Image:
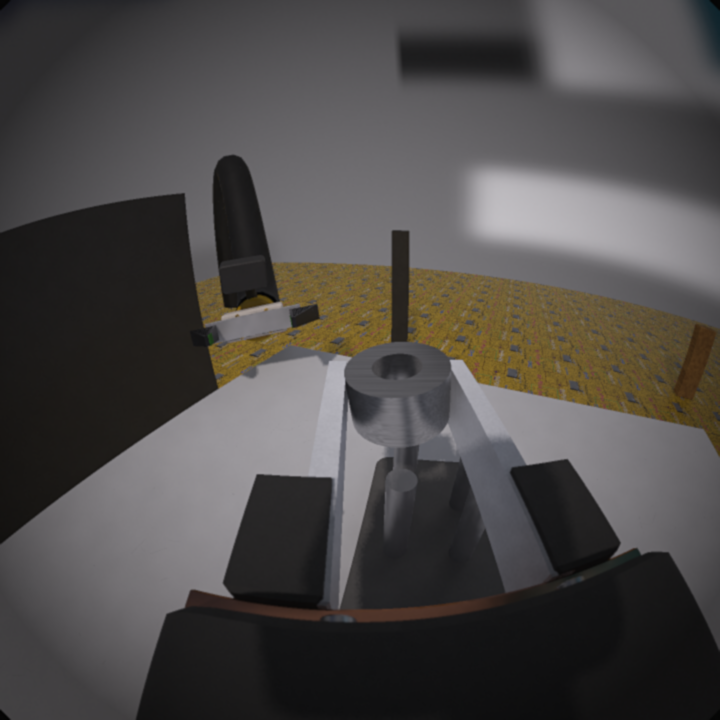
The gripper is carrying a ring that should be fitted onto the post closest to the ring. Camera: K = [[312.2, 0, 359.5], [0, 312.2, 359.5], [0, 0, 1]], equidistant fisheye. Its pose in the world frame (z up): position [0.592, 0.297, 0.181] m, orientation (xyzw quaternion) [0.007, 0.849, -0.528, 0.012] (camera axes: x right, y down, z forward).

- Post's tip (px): (401, 479)
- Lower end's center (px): (400, 413)
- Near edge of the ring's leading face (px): (398, 448)
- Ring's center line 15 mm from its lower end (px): (398, 380)
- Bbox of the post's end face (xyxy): [385, 468, 417, 491]
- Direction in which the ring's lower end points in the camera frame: [0.13, 0.87, 0.48]
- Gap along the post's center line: 40.4 mm
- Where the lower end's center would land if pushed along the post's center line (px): (396, 483)
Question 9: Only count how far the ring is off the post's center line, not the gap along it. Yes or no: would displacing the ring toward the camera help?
No
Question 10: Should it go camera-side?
No.
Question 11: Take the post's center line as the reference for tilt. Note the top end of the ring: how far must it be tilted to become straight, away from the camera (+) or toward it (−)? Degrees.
3.5°
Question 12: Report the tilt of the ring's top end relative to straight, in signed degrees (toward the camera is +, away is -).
+3.5°
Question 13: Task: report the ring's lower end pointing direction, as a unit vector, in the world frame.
[-0.10, -0.05, -0.99]
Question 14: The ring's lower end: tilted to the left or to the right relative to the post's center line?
Right
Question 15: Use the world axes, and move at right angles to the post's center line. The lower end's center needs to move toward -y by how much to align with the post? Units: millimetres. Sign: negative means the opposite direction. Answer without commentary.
2.3
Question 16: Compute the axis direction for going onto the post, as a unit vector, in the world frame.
[0.00, 0.00, -1.00]
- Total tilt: 6.3°
